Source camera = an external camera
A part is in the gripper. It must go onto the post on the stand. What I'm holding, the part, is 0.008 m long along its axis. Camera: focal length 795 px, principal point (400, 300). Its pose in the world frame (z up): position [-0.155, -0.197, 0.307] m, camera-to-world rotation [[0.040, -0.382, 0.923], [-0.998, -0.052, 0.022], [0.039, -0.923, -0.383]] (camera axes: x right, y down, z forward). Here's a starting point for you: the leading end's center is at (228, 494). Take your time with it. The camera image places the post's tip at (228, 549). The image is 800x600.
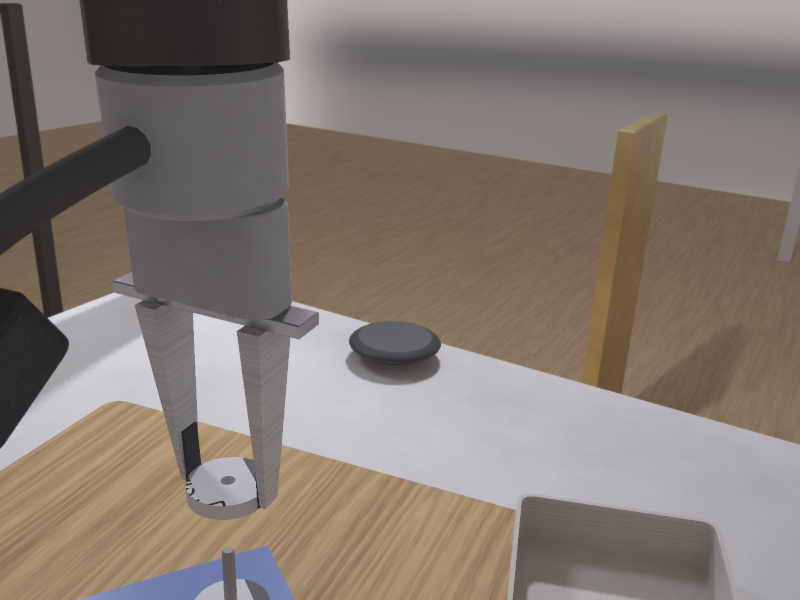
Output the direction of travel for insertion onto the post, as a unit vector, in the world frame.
[0.00, 0.00, -1.00]

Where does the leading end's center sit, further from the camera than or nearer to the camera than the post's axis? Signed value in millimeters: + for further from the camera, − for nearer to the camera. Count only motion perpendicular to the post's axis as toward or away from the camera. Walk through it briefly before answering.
Leading end at (228, 494), post at (228, 549)
Gap along the axis ≈ 30.2 mm
Pushed straight on, it lands at (231, 546)
Its miss has a component of 2.6 px further from the camera
Scale that way ≈ 1.4 px/mm
Offset = 2.6 / 1.4 = 1.9 mm
Answer: 1.9

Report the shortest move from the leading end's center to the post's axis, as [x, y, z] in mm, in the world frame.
[-2.2, 1.1, 0.0]

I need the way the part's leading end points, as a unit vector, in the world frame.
[0.00, 0.00, -1.00]

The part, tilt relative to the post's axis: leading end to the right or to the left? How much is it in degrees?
0 deg

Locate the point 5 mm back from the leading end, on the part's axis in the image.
(228, 485)

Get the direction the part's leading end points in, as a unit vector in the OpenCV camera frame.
[-0.04, 0.92, 0.38]

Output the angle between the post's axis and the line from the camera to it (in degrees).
50

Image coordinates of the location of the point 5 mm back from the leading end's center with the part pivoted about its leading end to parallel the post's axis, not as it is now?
(228, 485)

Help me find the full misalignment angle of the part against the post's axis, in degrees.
0
